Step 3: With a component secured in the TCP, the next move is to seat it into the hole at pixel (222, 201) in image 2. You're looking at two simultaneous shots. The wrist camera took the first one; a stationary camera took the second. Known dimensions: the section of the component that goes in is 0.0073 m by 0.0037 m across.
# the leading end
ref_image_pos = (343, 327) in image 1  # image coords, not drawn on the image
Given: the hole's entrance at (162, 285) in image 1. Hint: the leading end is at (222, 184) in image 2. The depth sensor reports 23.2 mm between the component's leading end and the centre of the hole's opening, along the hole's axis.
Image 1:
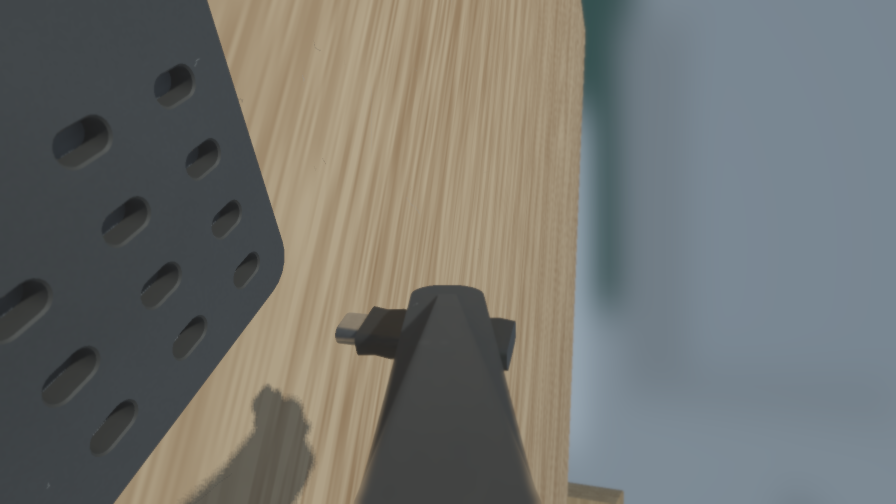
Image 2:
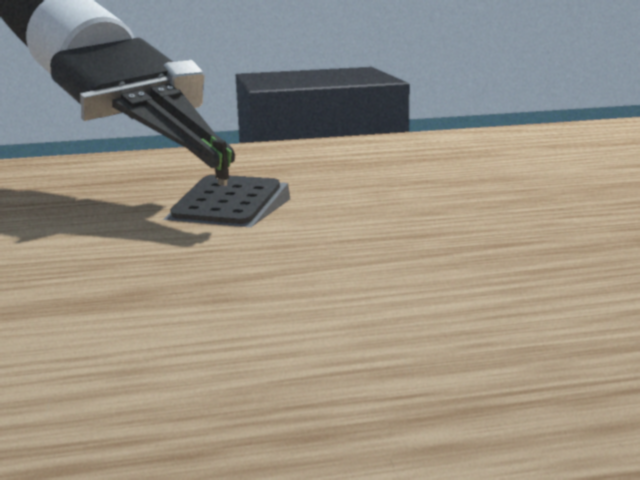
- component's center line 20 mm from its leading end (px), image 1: (444, 338)
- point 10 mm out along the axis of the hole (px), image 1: (215, 295)
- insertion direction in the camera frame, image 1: [-0.96, -0.15, 0.23]
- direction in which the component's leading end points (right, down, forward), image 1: [-0.96, -0.05, 0.27]
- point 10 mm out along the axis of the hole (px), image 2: (220, 189)
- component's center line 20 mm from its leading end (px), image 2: (220, 157)
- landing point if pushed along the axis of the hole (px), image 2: (227, 213)
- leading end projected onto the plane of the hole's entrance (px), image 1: (237, 306)

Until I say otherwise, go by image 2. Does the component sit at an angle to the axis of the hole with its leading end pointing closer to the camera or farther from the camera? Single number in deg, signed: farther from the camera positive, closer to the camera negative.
-4

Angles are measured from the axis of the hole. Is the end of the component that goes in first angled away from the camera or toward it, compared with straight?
toward

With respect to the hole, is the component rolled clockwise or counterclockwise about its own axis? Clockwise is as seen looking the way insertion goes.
clockwise

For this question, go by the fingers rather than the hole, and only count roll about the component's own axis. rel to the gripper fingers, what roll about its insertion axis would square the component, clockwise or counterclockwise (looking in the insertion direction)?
clockwise

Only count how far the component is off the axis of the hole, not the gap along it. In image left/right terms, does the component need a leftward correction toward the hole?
Yes

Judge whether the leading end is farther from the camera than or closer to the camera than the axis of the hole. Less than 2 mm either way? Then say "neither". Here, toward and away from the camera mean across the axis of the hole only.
closer

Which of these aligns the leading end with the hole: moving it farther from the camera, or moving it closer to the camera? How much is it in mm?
21.4 mm farther

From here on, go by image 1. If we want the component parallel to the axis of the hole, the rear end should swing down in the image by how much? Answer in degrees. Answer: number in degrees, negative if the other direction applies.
5

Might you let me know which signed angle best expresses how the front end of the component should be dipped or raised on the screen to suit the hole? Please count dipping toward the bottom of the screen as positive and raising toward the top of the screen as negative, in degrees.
-5°
